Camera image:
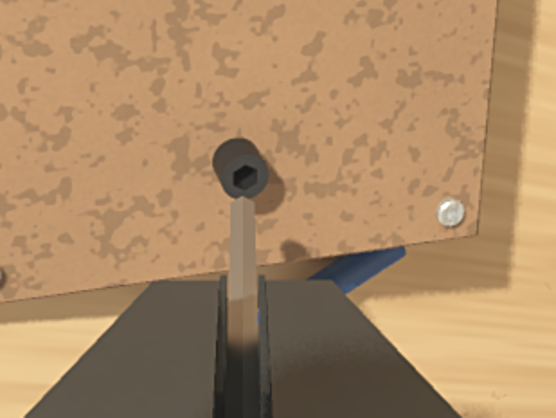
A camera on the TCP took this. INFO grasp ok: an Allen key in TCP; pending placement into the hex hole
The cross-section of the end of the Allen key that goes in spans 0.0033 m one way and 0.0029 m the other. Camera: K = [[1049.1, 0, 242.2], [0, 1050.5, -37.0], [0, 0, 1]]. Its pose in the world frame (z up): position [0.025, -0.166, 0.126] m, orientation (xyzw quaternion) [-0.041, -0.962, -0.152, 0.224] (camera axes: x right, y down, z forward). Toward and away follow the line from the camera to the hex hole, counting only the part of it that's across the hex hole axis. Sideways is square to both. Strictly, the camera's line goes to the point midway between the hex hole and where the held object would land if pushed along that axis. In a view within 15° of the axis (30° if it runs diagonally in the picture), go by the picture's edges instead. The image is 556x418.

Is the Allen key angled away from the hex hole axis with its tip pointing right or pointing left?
right
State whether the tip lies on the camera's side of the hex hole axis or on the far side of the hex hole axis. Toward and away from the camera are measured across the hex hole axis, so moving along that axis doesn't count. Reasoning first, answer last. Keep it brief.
Tip at (242, 208), hex hole at (245, 177)
Gap along the axis ≈ 8.5 mm
Pushed straight in, it lands at (225, 174)
Its miss has a component of 12.5 px towards the camera
Scale that way ≈ 6.75 px/mm
Offset = 12.5 / 6.75 = 1.9 mm
So: camera's side
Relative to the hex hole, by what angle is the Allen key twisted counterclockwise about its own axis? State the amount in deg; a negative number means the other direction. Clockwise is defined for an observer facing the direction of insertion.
0
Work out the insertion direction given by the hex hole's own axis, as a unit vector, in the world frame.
[-0.20, 0.00, -0.98]
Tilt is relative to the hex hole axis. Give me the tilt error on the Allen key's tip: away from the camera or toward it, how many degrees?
Away from the camera, 11°
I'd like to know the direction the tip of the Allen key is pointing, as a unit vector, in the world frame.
[-0.44, 0.10, -0.89]
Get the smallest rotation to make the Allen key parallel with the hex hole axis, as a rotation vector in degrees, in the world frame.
[-5, -15, 1]
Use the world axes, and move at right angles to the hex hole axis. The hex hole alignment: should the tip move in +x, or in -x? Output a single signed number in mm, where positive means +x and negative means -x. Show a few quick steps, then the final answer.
Move right ≈ 2.0 mm, along [-0.90, -0.39, 0.18]
Move away from the camera ≈ 1.9 mm, along [-0.38, 0.92, 0.08]
x: 2.0 × -0.9 + 1.9 × -0.38 = -2.5 mm
So: -2.5
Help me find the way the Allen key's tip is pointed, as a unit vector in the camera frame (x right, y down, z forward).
[0.00, -0.22, 0.98]
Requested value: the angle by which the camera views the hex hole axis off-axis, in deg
32
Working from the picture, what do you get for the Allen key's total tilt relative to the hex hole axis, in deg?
16
